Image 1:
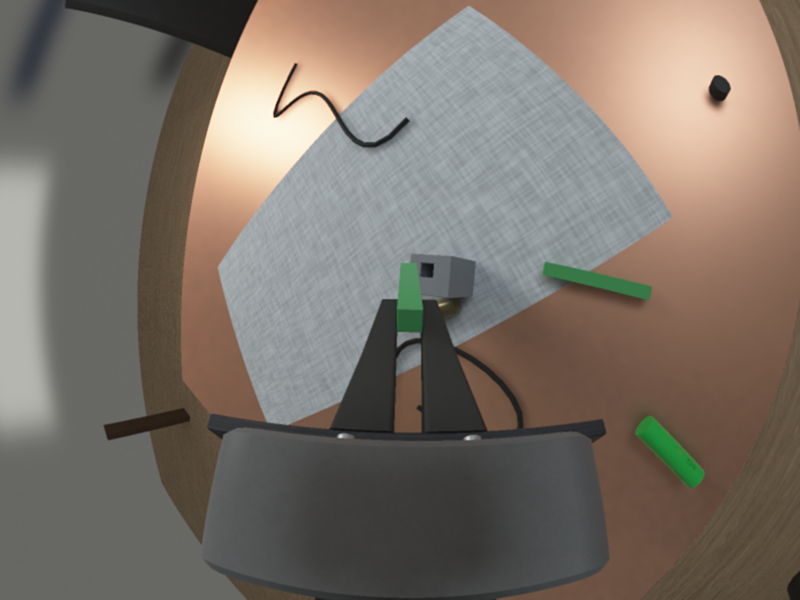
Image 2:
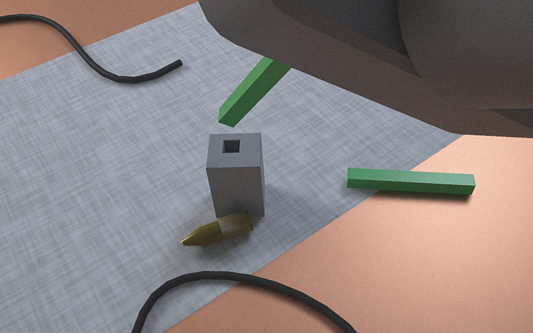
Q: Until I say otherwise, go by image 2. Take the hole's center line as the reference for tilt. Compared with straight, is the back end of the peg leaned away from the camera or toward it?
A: Toward the camera

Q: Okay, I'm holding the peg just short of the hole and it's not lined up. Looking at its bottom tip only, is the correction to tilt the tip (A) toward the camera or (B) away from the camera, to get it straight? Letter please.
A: A

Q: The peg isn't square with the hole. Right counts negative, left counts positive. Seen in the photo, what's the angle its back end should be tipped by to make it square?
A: 29°

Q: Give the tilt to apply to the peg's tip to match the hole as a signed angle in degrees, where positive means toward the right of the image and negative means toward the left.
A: +29°

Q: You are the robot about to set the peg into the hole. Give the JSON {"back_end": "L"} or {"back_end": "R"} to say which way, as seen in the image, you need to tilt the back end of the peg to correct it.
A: {"back_end": "L"}
